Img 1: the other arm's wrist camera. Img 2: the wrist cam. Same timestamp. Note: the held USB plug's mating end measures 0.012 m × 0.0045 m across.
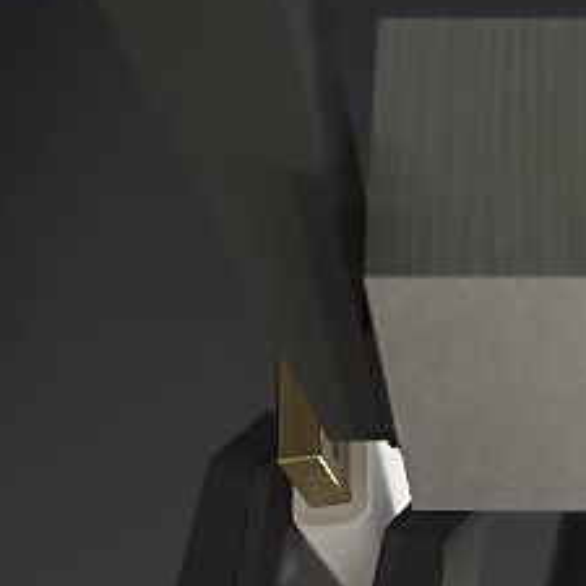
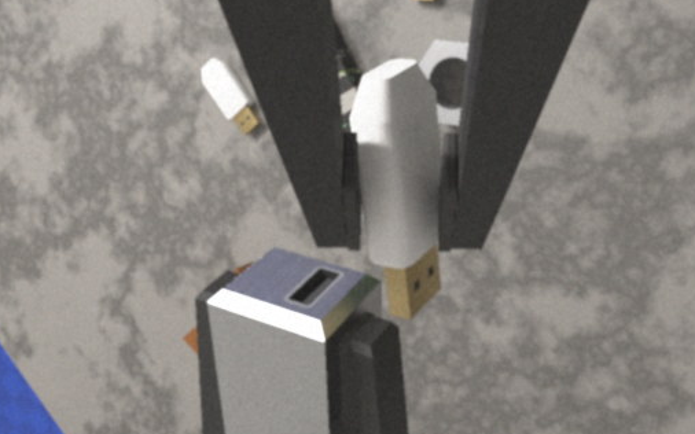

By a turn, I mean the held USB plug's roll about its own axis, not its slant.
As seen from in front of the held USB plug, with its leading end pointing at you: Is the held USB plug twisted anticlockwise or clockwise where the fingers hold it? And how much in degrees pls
30.5 degrees anticlockwise

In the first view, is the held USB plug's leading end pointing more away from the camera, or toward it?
Toward

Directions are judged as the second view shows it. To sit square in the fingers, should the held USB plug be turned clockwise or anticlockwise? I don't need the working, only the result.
Anticlockwise
